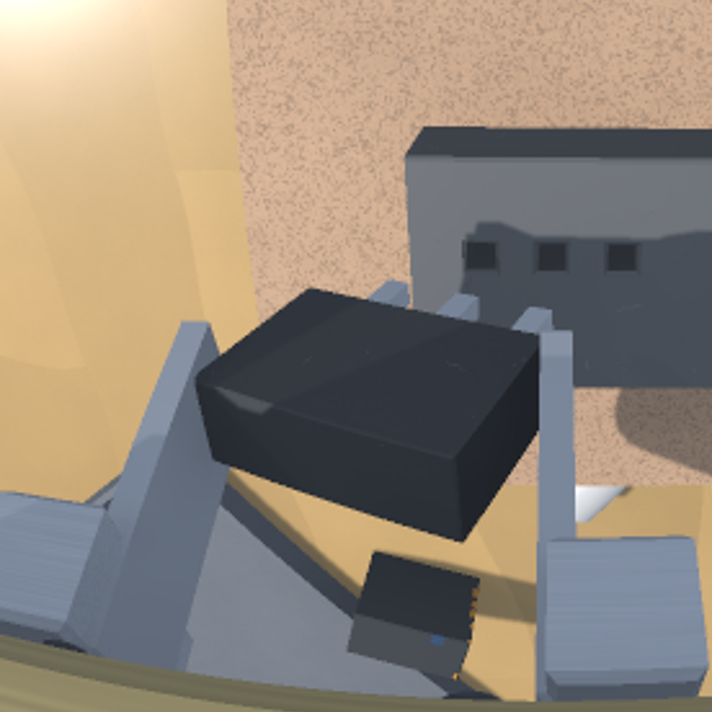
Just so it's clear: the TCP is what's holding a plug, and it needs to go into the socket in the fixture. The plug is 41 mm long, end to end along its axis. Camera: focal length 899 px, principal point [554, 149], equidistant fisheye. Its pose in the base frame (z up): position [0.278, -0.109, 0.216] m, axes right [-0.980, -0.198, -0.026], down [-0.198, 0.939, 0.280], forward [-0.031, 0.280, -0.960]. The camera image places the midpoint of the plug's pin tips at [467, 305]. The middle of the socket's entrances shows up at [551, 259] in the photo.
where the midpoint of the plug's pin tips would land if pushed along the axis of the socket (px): [479, 260]
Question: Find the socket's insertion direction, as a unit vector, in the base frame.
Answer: [0.00, 0.00, -1.00]
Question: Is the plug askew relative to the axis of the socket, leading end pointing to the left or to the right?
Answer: right
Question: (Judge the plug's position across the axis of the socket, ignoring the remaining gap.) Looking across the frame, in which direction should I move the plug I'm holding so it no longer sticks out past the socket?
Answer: To the right.
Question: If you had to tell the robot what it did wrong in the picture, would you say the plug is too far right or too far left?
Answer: I'd say it's too far left.
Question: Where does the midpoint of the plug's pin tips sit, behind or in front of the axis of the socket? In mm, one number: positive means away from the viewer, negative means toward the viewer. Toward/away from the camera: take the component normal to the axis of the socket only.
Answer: 2.5
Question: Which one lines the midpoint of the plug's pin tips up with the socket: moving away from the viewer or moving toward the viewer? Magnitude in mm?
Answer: toward, 2.5 mm
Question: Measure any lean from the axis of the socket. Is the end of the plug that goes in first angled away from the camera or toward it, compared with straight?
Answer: toward
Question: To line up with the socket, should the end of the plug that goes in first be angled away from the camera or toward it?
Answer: away
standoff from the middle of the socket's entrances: 17.2 mm
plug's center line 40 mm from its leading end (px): [323, 454]
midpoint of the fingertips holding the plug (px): [380, 375]
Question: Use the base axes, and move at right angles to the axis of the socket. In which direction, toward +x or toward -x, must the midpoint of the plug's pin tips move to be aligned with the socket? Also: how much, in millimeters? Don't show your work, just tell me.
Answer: -x, 11.9 mm
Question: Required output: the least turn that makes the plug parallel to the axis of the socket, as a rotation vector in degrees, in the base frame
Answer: [7, -18, 0]
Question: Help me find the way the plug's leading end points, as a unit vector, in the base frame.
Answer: [-0.31, -0.11, -0.94]
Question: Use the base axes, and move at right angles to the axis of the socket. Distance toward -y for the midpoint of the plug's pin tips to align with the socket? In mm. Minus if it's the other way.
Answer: 2.9
